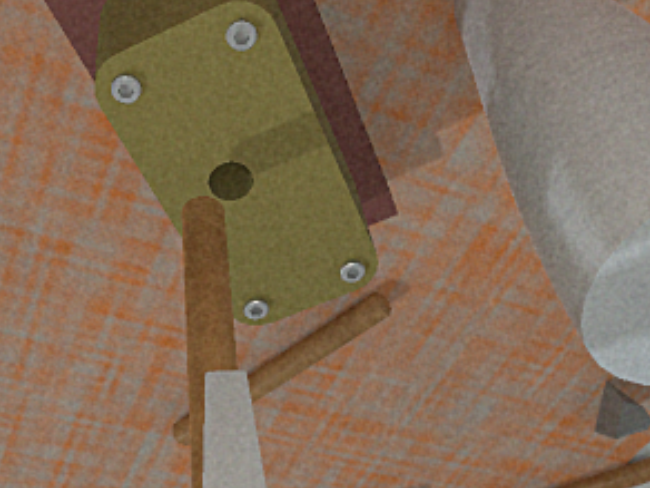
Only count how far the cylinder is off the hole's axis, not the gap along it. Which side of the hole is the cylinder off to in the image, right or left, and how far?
Left, 5.3 mm
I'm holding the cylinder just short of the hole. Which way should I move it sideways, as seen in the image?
Right.
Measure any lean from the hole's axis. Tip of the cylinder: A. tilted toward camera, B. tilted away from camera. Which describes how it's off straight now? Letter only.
A
